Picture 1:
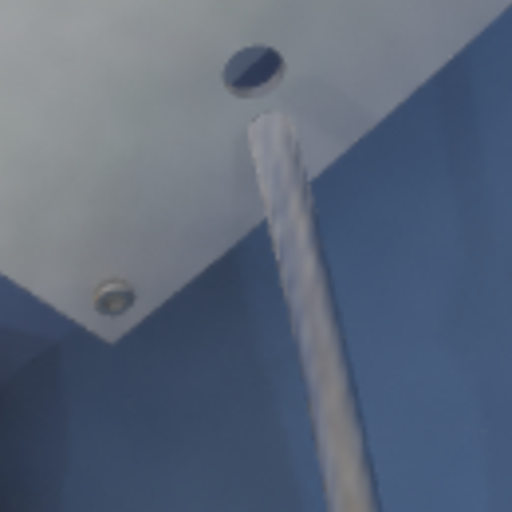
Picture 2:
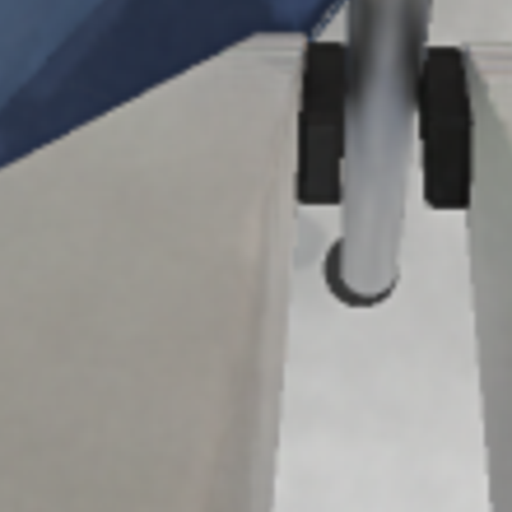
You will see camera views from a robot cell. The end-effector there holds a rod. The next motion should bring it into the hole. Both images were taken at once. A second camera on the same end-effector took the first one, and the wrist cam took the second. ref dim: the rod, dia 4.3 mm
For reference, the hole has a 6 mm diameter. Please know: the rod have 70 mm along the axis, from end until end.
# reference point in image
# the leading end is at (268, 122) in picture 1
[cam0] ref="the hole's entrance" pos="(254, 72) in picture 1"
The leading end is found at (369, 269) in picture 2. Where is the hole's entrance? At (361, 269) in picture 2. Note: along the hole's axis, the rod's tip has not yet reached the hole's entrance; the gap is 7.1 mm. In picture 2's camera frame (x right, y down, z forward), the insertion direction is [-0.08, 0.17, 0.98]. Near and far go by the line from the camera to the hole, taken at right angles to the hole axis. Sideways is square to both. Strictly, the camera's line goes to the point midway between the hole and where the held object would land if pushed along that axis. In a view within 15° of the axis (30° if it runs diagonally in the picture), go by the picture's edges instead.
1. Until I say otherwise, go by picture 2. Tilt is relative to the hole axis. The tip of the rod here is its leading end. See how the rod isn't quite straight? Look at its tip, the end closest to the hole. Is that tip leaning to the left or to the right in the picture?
Right
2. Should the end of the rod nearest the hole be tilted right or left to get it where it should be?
left
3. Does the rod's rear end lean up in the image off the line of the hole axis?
yes
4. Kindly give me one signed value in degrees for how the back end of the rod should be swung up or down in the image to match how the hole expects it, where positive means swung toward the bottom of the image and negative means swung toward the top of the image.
+17.3°
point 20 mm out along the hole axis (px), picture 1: (303, 208)
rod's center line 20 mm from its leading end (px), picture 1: (314, 316)
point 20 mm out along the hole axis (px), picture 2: (380, 290)
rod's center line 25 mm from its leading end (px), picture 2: (376, 178)
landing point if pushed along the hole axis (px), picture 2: (362, 262)
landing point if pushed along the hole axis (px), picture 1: (252, 77)
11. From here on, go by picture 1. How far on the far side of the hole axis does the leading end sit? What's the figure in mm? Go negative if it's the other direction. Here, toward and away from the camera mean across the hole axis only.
0.4
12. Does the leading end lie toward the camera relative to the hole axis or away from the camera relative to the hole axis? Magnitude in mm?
0.4 mm away
